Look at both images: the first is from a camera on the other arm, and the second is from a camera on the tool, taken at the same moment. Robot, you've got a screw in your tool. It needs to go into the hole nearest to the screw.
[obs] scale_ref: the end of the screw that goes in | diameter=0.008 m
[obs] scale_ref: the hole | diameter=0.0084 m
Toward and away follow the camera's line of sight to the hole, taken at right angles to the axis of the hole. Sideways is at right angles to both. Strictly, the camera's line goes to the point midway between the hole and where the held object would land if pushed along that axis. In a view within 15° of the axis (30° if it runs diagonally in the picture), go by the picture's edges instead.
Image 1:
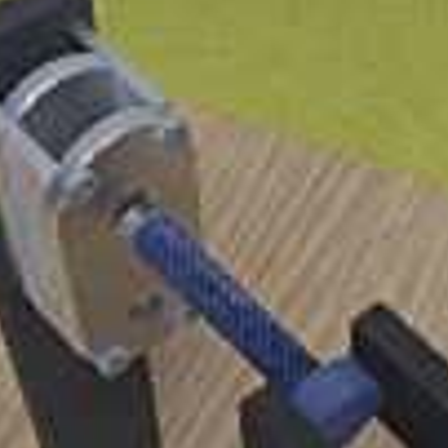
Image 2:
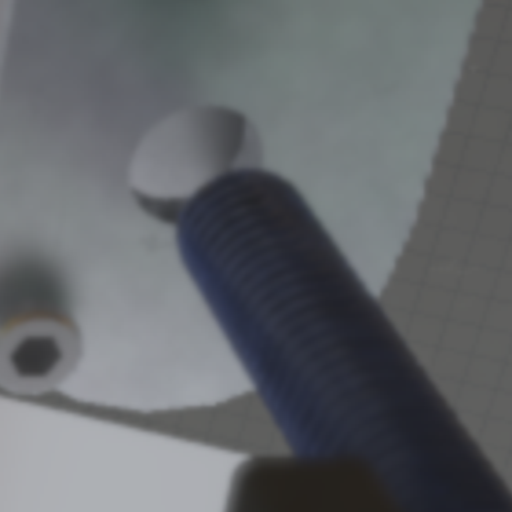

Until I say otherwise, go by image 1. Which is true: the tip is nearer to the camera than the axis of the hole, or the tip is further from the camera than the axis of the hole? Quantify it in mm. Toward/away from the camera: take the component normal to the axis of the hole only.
1.3 mm nearer

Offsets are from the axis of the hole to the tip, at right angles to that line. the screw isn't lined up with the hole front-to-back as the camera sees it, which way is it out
forward, toward the camera
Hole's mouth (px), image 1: (134, 212)
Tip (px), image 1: (150, 232)
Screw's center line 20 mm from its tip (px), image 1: (226, 306)
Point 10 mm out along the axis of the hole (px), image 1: (170, 247)
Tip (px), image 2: (237, 223)
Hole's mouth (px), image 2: (196, 166)
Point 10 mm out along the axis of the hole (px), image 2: (242, 239)
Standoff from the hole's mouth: 6.0 mm
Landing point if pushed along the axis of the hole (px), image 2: (209, 179)
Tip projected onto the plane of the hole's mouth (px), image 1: (128, 211)
